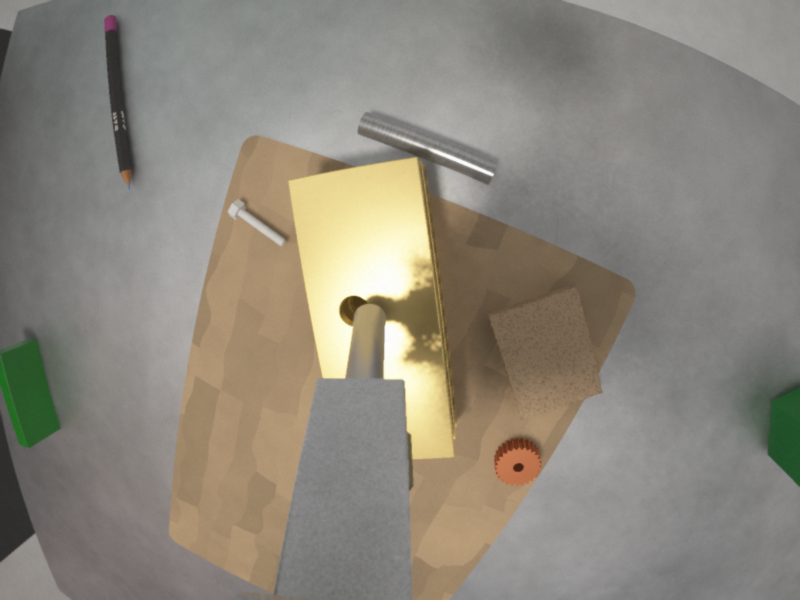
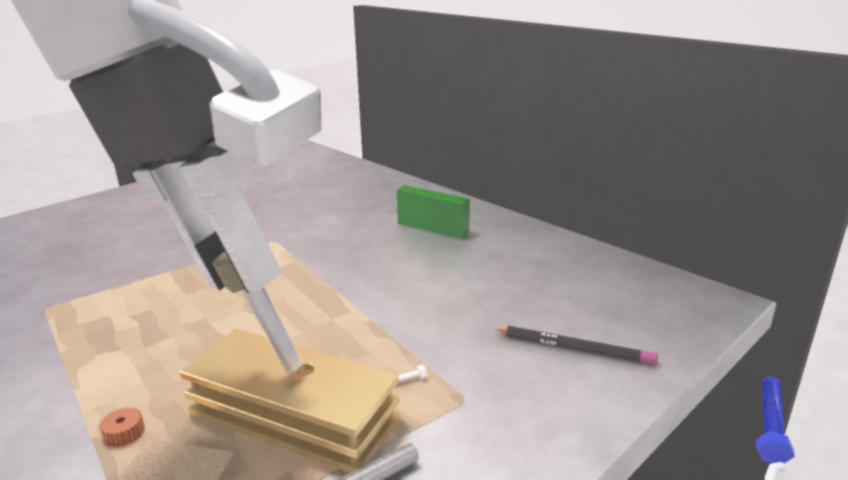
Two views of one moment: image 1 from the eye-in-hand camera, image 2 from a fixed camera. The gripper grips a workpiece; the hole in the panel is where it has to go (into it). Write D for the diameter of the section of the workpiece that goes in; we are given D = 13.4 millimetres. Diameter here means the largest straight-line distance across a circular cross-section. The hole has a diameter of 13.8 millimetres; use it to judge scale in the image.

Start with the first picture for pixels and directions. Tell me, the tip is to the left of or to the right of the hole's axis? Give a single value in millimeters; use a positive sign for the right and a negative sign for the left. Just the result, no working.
8.5
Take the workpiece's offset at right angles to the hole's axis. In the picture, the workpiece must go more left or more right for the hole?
More left
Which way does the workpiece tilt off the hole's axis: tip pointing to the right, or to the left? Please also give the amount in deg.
Left, 9°
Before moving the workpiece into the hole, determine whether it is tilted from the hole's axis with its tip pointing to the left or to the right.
Left
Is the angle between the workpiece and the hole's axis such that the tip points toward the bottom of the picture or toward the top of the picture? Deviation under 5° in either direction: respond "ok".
Up
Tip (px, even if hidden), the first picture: (370, 315)
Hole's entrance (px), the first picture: (354, 311)
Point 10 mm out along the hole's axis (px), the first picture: (348, 317)
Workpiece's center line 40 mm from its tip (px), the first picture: (364, 374)
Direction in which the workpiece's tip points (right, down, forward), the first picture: [0.00, -0.48, 0.88]
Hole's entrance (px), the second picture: (304, 369)
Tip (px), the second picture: (294, 368)
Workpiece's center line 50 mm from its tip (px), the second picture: (262, 307)
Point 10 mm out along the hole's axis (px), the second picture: (302, 357)
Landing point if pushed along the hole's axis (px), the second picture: (295, 375)
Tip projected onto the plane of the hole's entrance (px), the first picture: (373, 311)
